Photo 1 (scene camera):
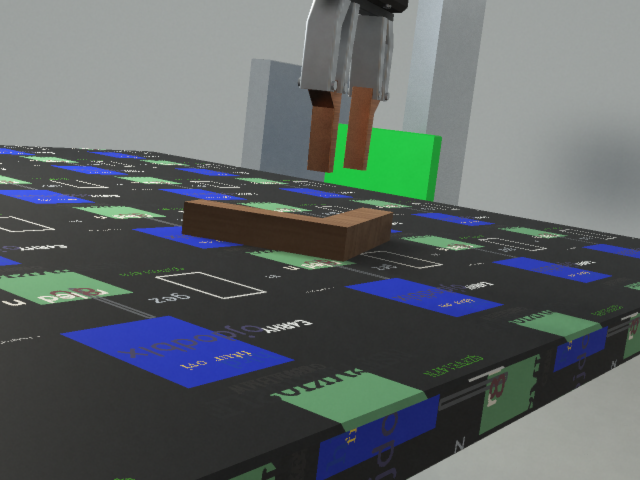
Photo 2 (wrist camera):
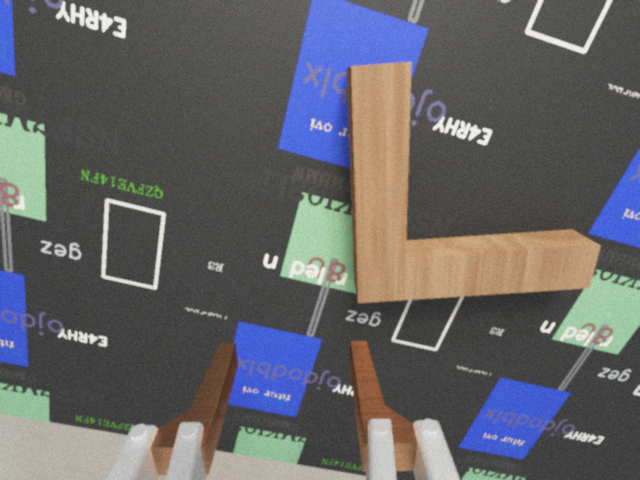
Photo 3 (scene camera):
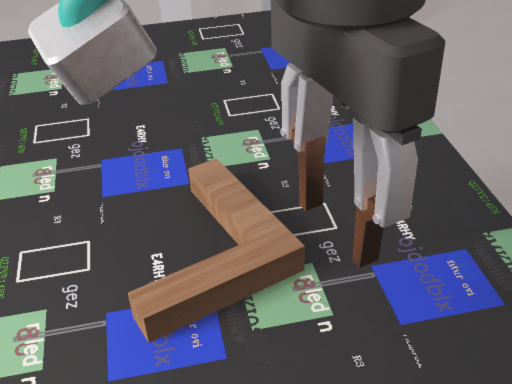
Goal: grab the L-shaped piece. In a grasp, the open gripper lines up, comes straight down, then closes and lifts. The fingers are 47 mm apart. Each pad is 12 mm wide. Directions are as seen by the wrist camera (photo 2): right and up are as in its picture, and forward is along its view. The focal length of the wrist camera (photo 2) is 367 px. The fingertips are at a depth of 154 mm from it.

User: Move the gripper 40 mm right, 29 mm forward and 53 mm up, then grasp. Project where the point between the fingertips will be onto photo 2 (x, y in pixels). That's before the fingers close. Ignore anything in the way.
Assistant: (377, 228)

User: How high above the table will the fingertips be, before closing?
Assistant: 9 mm

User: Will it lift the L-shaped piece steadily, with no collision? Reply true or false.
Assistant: true

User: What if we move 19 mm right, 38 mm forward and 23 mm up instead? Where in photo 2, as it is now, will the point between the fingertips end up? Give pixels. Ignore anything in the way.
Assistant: (334, 287)

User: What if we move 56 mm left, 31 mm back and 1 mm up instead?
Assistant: (119, 379)

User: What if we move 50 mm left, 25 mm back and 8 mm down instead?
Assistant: (145, 399)
